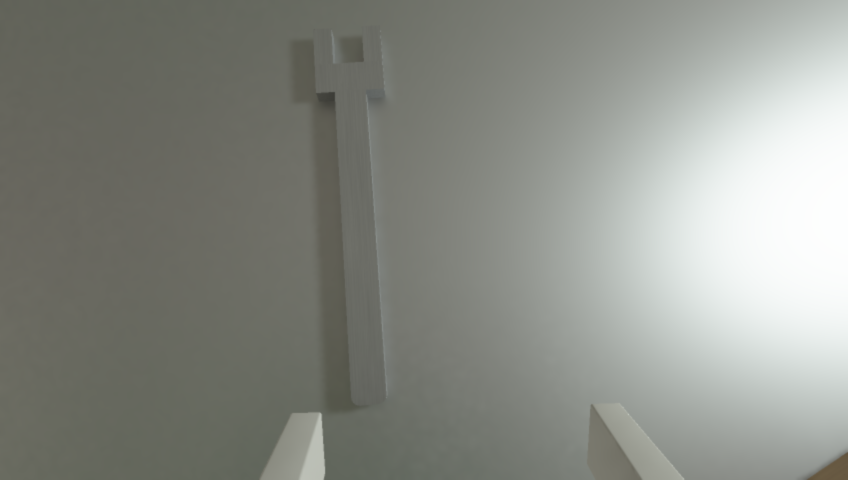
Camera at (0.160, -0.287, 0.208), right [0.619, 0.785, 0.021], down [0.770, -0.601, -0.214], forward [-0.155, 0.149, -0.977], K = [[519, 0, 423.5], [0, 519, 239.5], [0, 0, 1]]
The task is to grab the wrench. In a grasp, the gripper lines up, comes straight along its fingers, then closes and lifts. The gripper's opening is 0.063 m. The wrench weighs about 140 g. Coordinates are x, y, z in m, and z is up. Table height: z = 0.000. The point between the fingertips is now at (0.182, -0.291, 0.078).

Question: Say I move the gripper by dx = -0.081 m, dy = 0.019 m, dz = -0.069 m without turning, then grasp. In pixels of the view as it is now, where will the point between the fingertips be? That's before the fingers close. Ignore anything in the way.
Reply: (351, 211)

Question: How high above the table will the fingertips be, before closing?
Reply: 0.009 m

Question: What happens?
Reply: It's held firmly, and lifts cleanly.
